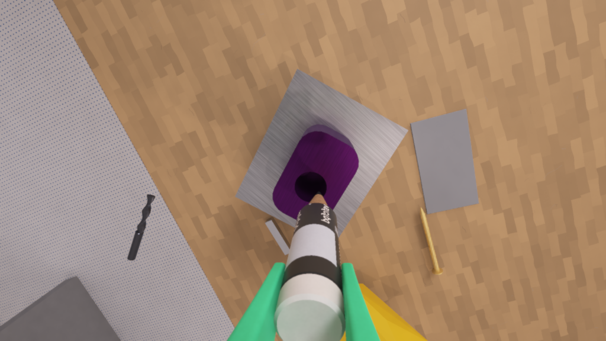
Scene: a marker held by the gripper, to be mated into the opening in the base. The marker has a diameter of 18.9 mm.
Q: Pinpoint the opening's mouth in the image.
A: [310, 187]
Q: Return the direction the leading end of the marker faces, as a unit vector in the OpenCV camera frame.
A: [0.08, -0.26, 0.96]
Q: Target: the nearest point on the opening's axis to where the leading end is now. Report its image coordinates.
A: [310, 187]
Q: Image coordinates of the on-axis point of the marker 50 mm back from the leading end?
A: [315, 234]
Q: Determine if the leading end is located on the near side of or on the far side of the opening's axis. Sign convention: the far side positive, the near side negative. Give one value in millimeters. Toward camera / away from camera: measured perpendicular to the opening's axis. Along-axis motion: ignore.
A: 3.0
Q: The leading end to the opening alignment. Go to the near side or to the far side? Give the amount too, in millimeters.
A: Near side, 3.0 mm
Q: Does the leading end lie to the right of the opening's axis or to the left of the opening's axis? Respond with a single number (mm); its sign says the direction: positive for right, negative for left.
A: 5.4
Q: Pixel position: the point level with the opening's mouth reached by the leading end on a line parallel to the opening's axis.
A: [318, 192]
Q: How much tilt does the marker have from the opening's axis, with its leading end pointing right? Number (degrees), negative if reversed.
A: 0
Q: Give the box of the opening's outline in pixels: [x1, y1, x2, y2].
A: [294, 171, 326, 202]
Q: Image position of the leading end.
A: [318, 193]
